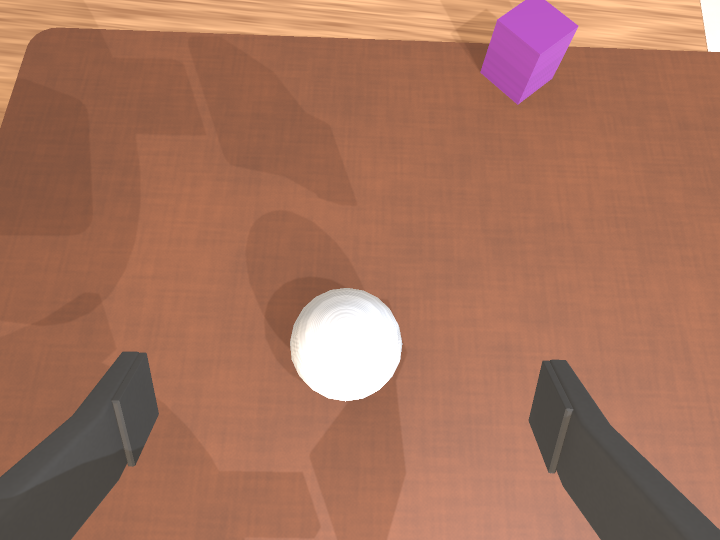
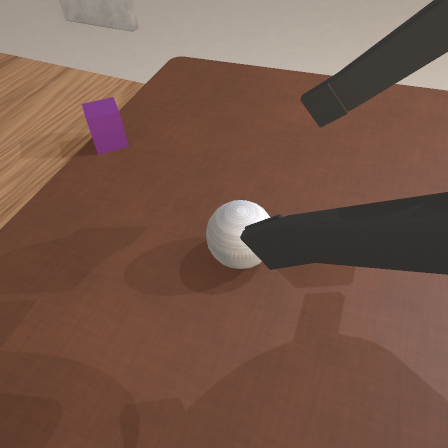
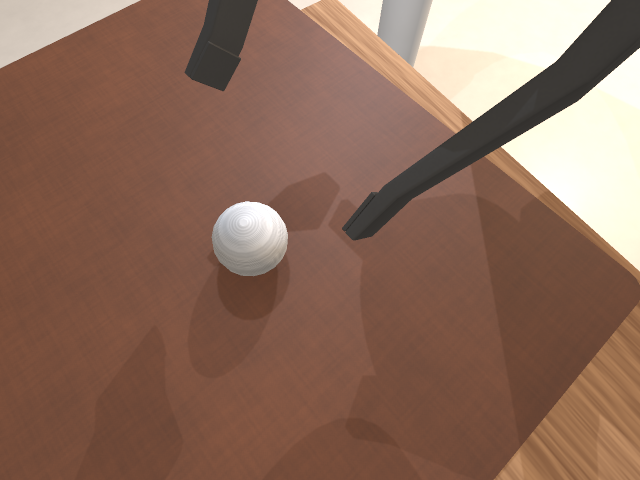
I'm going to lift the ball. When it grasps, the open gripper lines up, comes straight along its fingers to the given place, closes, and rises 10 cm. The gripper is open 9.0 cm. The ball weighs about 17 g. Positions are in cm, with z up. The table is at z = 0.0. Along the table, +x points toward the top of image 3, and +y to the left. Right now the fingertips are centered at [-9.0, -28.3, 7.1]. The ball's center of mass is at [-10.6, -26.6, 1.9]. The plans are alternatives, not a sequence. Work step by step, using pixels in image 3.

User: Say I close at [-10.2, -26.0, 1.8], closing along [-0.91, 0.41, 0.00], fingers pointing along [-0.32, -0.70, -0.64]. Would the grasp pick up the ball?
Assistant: Open fingertips: [191, 310] and [278, 165]
Their height above the table: 1.8 cm
Way in: clear.
The fingers overlap it by 1.3 cm from their tips.
Width at the pads: 3.5 cm
Once gripped, the pads press on it about 20° from head-on.
Weight: about 17 g
Center of mass: [250, 238]
The pads can hold that.
Answer: Yes

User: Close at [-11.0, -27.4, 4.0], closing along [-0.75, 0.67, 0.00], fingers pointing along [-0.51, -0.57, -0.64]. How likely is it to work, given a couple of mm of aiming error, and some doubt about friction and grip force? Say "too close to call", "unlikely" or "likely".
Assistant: Open fingertips: [182, 300] and [325, 166]
Their height above the table: 4.0 cm
Way in: clear.
The fingers overlap it by 0.7 cm from their tips.
They meet a corner or a slope.
That's too steep for friction to hold.
Answer: unlikely

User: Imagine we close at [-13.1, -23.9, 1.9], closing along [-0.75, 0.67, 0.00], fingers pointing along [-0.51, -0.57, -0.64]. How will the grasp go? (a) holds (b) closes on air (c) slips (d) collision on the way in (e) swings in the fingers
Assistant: Open fingertips: [114, 357] and [258, 223]
Their height above the table: 1.9 cm
Way in: a finger hits the ball at [243, 202].
Answer: d

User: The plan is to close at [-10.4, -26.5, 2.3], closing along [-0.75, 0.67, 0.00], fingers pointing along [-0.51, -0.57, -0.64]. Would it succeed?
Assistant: Open fingertips: [176, 297] and [307, 175]
Their height above the table: 2.3 cm
Way in: clear.
The fingers overlap it by 1.5 cm from their tips.
Width at the pads: 3.6 cm
Once gripped, the pads press on it about 20° from head-on.
Weight: about 17 g
Center of mass: [250, 238]
The pads can hold that.
Answer: Yes.

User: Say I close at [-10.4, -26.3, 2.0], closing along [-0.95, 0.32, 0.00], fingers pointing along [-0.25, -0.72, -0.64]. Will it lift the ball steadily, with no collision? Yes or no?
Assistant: Open fingertips: [205, 317] and [276, 164]
Their height above the table: 2.0 cm
Way in: clear.
The fingers overlap it by 1.6 cm from their tips.
Width at the pads: 3.6 cm
Once gripped, the pads press on it about 20° from head-on.
Weight: about 17 g
Center of mass: [250, 238]
The pads can hold that.
Answer: Yes
